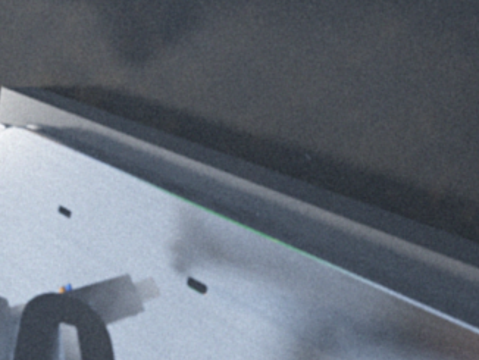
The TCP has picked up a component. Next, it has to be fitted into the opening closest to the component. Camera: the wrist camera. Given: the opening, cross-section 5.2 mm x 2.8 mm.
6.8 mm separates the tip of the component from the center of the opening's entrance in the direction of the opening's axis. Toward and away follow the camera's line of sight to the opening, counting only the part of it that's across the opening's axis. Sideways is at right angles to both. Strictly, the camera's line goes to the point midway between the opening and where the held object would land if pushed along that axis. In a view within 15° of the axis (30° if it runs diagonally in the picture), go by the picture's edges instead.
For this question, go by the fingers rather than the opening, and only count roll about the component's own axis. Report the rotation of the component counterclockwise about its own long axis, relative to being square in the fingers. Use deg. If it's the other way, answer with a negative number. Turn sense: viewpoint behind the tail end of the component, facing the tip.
-23.5
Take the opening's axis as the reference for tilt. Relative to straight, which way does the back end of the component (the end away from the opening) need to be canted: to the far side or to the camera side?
Camera side
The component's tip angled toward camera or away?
toward
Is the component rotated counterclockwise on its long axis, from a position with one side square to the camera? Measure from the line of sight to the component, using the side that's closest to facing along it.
Yes
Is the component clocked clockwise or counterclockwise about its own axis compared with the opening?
Clockwise
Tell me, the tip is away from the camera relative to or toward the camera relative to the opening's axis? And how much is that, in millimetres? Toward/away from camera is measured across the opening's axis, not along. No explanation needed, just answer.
Away, 5 mm
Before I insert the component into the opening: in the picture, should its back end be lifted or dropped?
Dropped
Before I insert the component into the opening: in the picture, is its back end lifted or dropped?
Lifted
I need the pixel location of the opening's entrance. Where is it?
[196, 285]
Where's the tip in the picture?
[154, 287]
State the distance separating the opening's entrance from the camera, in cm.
12.3 cm
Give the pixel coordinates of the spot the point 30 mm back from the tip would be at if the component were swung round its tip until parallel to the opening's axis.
[81, 344]
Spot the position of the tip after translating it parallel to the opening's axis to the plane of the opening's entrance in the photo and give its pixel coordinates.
[166, 277]
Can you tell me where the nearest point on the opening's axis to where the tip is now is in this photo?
[185, 296]
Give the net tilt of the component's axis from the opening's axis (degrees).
16.3 degrees
